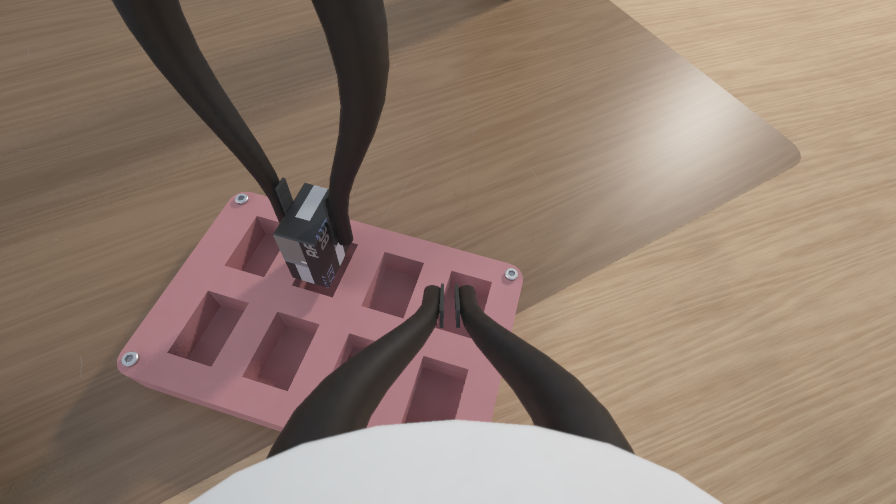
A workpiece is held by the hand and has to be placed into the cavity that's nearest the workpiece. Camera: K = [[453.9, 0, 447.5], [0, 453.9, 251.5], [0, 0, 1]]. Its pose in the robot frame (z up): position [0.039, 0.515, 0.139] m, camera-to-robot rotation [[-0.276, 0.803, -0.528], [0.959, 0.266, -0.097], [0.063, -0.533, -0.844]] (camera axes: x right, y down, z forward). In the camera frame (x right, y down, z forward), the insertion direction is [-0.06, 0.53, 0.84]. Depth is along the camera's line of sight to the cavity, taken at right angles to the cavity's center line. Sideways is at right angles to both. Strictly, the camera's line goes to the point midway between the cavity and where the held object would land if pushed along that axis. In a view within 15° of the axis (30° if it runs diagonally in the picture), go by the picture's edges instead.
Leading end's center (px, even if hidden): (324, 258)
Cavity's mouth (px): (326, 264)
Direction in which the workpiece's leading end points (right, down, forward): [-0.06, 0.53, 0.84]
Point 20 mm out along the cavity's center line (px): (317, 237)

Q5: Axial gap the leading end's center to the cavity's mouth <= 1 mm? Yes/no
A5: No
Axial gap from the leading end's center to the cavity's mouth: 0.48 cm
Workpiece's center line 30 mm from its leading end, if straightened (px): (310, 214)
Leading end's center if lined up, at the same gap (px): (324, 258)
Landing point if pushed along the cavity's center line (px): (326, 264)

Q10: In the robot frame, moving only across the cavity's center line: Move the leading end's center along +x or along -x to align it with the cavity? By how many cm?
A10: 0.00 cm

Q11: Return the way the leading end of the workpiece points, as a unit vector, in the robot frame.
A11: [0.00, 0.00, -1.00]

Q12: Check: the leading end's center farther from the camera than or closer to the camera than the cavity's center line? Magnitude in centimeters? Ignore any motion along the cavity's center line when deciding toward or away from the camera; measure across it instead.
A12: 0.00 cm

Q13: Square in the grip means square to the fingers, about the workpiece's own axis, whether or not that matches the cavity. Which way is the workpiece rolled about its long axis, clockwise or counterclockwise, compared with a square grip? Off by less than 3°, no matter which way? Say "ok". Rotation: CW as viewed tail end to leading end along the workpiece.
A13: ok

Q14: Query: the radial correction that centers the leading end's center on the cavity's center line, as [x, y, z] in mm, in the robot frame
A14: [0.0, 0.0, 0.0]

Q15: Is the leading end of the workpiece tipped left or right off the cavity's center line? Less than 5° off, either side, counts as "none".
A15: none

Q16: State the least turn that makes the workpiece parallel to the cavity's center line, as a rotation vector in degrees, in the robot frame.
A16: [0, 0, 0]
